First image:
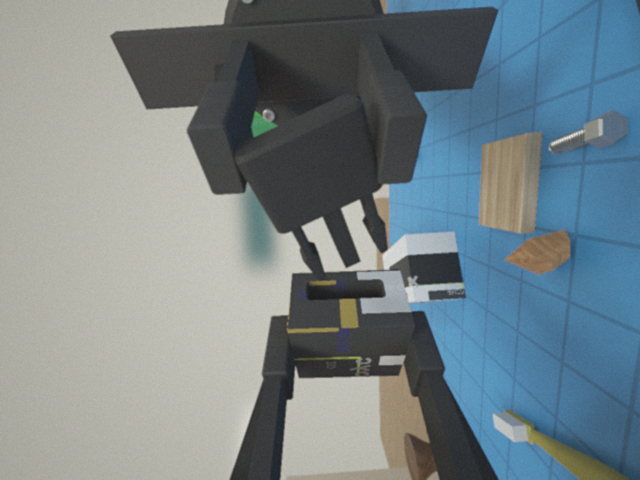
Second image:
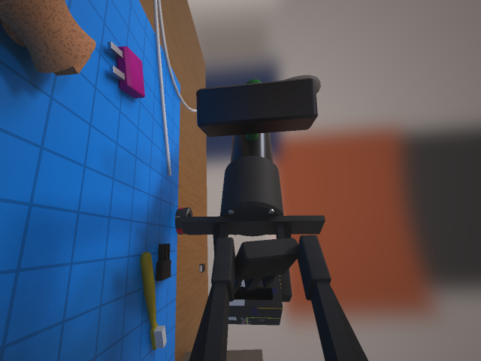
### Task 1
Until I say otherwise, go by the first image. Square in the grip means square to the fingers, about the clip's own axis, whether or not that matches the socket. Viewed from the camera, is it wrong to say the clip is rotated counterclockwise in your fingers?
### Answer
No
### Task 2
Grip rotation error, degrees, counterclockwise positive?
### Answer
+14°
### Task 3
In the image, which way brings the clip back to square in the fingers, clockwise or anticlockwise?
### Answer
clockwise
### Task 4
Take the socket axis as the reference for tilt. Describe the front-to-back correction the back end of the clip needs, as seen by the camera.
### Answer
Leaning away from the camera
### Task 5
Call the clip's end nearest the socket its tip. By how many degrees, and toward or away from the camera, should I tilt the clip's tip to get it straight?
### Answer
2 degrees, toward the camera.
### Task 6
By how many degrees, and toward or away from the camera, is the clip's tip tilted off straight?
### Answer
2 degrees, away from the camera.
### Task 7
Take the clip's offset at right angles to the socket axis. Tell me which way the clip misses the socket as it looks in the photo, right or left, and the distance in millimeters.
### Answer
Right, 1.4 millimeters
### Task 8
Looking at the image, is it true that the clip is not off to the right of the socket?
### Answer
No
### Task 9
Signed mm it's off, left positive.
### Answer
-1.4 mm
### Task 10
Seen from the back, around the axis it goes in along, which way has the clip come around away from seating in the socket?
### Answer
Counterclockwise
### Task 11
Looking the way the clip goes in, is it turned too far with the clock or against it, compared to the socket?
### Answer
Against it
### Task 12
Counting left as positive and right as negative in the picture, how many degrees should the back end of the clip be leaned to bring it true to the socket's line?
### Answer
-17°
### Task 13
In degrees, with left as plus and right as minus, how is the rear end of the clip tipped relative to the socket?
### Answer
+17°
